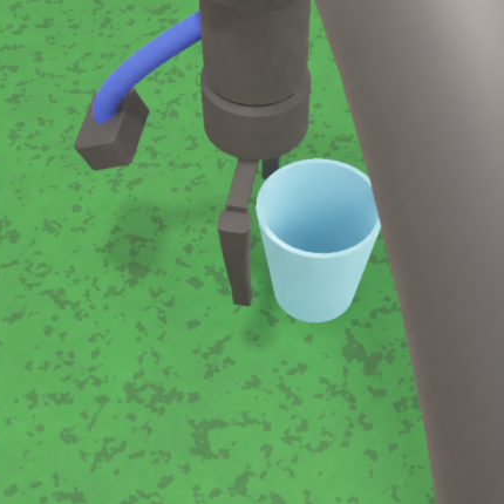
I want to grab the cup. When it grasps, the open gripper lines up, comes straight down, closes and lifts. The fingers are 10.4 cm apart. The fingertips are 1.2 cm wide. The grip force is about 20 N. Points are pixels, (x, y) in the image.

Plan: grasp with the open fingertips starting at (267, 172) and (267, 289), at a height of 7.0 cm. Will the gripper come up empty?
Yes.
